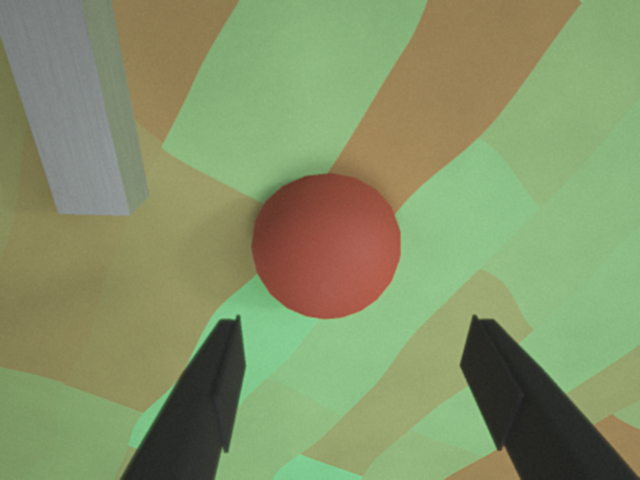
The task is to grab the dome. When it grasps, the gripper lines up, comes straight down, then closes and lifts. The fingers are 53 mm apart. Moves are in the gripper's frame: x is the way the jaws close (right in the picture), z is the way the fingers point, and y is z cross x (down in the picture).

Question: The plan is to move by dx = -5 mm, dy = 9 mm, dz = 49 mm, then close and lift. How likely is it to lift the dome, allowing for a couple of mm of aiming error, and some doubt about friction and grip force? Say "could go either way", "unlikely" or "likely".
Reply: could go either way

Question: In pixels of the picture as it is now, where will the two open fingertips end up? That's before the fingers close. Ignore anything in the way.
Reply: (254, 264) and (399, 264)

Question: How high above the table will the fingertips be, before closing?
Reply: 15 mm
